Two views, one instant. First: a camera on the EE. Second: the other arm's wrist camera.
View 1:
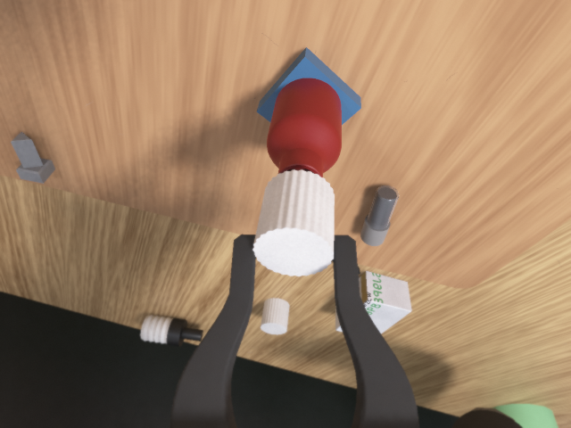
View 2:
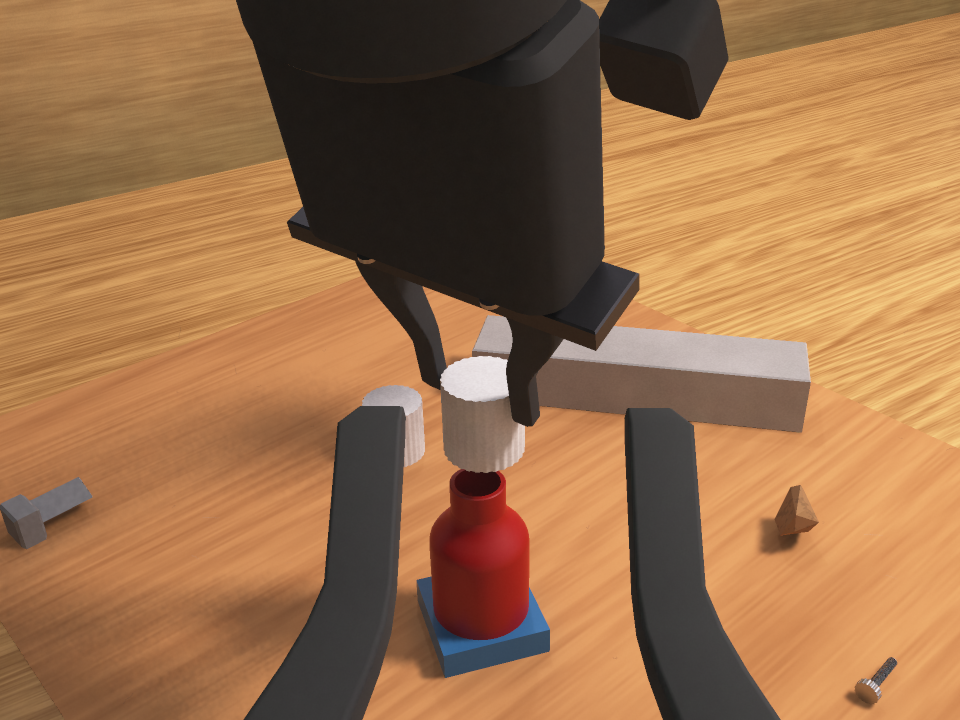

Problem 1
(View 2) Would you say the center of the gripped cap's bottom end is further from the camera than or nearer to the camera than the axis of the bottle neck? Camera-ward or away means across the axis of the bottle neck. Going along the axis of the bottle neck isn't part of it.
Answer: further
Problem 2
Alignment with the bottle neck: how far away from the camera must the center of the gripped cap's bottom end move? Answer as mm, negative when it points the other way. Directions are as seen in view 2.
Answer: -2.2
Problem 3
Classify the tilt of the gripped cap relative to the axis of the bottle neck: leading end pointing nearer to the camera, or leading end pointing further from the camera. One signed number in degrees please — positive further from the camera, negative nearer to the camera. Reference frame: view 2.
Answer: 0
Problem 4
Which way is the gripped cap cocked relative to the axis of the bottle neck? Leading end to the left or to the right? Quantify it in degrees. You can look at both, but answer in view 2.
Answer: 0°
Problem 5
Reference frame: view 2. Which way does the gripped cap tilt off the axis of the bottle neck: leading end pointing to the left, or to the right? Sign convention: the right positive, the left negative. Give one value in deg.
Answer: 0
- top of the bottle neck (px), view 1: (299, 182)
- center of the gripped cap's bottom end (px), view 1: (299, 196)
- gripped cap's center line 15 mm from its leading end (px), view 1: (295, 231)
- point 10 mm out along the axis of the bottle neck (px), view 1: (297, 202)
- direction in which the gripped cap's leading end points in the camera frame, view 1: [0.11, -0.74, 0.66]
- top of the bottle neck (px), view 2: (477, 481)
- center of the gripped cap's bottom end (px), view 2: (484, 447)
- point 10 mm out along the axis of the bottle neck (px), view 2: (476, 453)
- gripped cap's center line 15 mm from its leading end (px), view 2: (483, 403)
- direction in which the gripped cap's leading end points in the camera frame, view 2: [0.02, 0.85, 0.53]
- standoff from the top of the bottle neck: 10.4 mm
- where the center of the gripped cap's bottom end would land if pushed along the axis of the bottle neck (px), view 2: (484, 476)
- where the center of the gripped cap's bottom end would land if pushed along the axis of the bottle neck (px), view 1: (301, 175)
